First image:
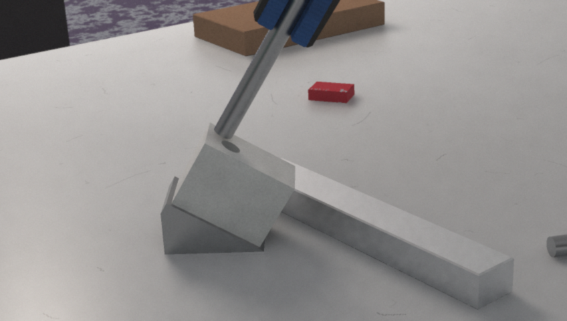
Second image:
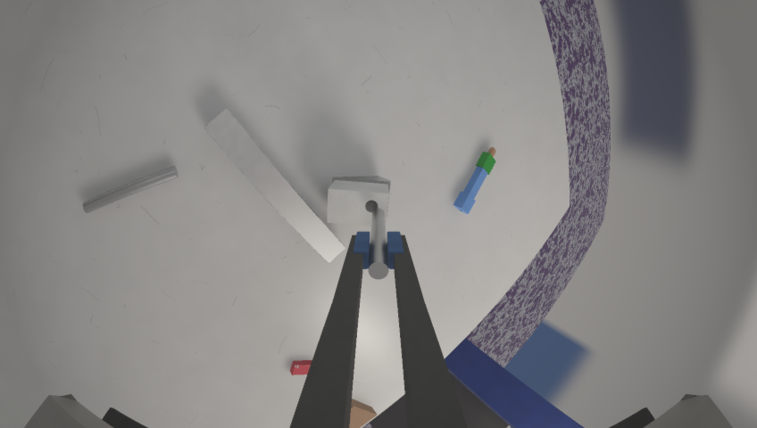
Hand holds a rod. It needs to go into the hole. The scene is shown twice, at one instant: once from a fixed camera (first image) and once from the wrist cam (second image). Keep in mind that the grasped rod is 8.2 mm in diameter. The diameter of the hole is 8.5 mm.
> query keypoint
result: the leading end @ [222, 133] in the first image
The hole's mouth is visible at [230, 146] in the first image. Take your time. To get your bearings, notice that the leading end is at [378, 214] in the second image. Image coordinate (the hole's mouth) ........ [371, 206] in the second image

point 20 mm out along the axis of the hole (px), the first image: [254, 105]
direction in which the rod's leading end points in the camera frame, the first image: [-0.48, 0.80, 0.35]
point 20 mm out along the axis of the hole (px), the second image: [370, 216]
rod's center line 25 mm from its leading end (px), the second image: [378, 227]
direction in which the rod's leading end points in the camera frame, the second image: [0.00, -0.30, 0.95]
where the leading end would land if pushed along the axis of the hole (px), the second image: [378, 213]
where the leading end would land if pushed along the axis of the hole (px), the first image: [220, 137]
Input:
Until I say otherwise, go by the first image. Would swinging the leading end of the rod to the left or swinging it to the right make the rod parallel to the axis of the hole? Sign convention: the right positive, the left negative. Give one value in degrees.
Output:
0
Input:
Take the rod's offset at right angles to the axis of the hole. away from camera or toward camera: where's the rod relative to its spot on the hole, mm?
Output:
away from camera, 4 mm
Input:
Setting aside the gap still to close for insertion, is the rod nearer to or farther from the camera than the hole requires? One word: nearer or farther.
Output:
farther
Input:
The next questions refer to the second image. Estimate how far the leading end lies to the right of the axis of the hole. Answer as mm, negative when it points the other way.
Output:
5
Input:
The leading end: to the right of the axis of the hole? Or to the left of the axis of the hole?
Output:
right
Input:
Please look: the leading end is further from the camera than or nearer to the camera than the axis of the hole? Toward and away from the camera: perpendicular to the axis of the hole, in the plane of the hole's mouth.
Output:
further
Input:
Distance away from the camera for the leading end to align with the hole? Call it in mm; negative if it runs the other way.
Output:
-4
